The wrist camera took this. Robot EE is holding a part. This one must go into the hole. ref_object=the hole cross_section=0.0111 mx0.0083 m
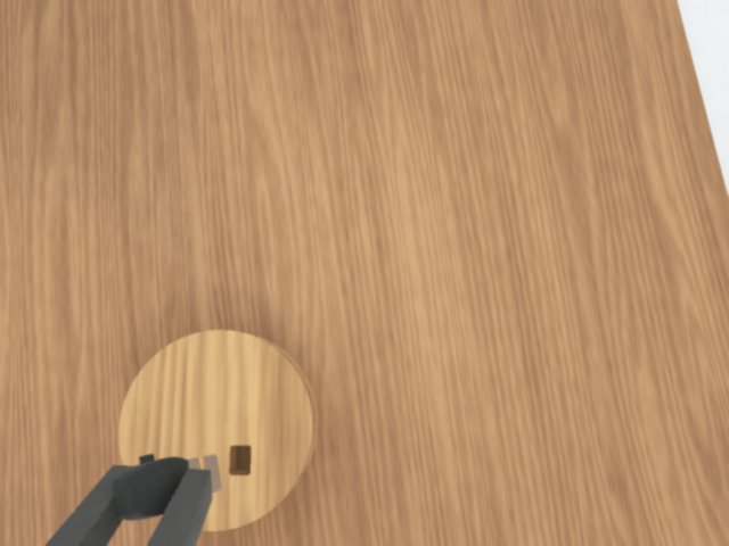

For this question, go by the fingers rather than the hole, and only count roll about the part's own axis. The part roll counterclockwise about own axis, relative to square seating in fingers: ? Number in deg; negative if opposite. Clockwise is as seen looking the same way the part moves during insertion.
17
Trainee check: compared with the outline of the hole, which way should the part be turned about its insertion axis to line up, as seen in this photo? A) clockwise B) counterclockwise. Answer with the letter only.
A
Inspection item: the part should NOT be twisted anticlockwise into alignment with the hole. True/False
True
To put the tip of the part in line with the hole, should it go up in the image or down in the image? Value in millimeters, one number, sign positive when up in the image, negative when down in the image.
-3.4
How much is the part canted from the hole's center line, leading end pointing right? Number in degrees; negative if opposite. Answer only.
21
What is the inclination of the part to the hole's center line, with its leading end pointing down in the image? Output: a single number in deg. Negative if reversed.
1
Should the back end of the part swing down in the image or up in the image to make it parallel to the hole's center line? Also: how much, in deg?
1° down
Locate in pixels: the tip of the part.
[209, 474]
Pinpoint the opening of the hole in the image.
[240, 460]
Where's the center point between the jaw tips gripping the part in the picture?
[162, 482]
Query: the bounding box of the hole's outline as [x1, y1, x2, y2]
[228, 445, 251, 475]
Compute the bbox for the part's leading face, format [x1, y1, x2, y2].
[196, 453, 222, 494]
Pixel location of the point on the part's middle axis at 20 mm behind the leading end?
[160, 486]
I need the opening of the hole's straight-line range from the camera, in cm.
22.1 cm
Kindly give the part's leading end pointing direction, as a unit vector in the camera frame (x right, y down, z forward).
[0.38, 0.18, 0.91]
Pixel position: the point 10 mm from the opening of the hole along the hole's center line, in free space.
[233, 464]
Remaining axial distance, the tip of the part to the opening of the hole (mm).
44.8 mm
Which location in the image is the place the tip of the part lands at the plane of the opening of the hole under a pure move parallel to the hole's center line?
[245, 451]
